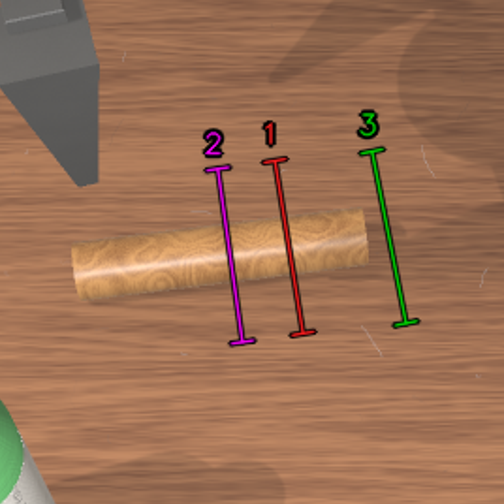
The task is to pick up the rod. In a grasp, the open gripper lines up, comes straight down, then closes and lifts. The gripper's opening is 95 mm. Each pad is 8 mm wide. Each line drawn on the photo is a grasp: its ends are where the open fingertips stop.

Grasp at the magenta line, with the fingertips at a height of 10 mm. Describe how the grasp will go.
It's held firmly, and lifts cleanly.
